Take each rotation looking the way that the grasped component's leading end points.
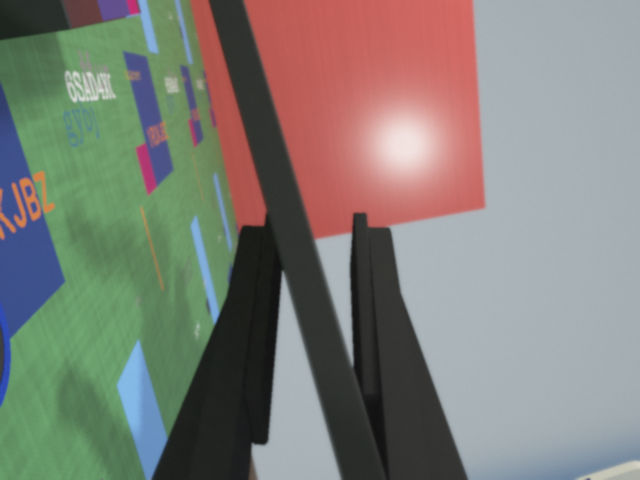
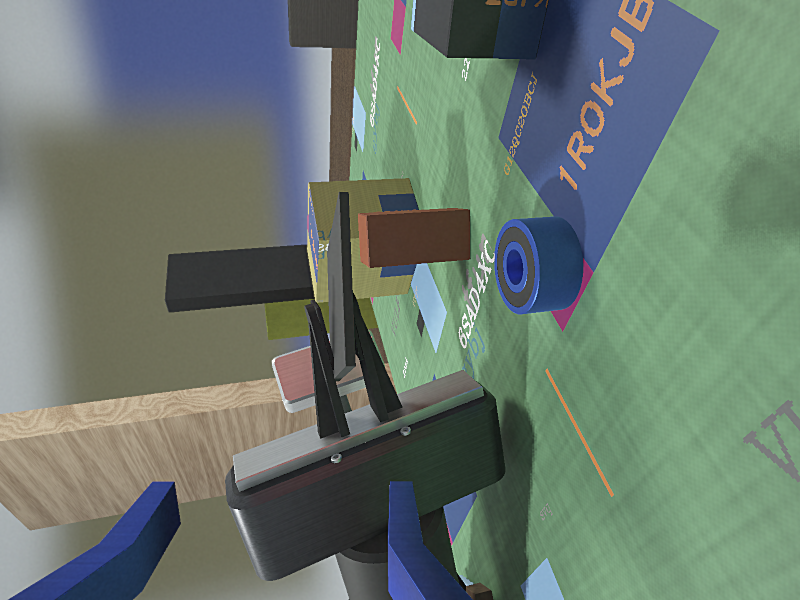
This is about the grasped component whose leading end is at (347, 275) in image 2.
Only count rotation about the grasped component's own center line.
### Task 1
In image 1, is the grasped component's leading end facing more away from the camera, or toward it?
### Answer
away
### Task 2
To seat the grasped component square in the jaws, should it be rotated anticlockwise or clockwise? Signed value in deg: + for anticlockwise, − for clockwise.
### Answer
-17
